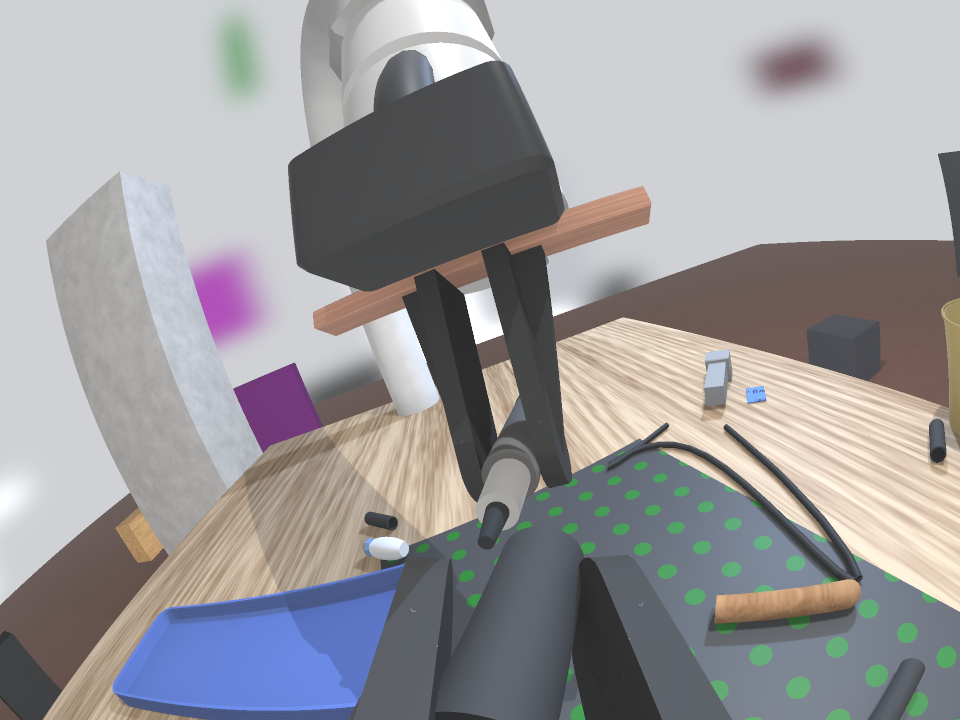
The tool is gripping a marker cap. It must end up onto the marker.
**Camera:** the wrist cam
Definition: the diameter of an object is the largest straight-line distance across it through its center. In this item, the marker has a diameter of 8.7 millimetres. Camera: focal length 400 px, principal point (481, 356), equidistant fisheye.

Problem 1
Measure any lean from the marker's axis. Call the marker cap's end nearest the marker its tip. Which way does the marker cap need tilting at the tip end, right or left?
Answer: Left

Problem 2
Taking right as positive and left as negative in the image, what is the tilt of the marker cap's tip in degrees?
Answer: 4°

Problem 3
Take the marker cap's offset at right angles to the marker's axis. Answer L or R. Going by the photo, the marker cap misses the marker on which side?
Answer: R

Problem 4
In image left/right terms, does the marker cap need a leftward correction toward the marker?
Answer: Yes
